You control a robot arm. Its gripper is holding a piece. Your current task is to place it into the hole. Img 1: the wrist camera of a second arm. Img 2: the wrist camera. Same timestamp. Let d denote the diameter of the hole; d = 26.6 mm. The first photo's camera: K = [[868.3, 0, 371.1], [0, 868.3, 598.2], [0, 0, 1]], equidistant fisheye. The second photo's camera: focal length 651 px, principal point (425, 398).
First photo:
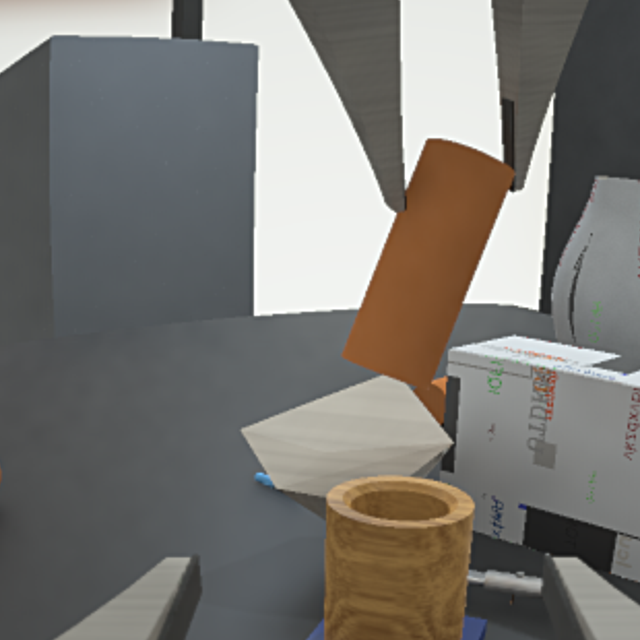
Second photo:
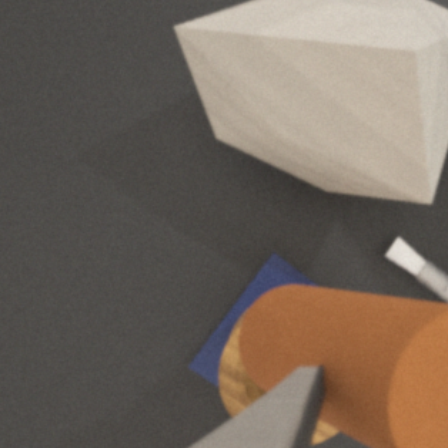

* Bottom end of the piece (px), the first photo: (385, 372)
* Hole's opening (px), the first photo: (400, 499)
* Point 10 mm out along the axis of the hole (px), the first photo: (402, 463)
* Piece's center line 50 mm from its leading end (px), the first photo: (453, 200)
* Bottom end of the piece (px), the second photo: (295, 342)
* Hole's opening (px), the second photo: (294, 378)
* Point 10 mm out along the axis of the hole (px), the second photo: (295, 386)
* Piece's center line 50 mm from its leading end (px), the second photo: (416, 381)
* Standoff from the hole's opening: 31.1 mm
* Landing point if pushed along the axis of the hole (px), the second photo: (291, 324)
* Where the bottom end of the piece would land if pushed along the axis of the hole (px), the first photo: (380, 482)
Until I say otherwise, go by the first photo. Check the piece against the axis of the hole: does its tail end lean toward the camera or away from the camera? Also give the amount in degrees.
Away, 9°
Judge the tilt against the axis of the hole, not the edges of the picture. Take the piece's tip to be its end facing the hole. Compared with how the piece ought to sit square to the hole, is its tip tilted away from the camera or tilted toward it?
Toward it
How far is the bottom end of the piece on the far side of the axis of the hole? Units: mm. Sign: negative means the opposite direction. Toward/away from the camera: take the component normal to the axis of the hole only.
13.4
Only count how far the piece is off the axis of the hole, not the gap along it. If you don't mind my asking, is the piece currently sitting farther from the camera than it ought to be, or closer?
farther
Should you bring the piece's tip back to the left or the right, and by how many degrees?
The right, 18°
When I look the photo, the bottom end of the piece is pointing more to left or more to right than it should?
left
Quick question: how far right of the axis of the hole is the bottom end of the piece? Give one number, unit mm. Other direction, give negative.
-5.8
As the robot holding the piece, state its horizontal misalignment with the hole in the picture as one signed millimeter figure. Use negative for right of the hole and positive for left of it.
+5.8 mm
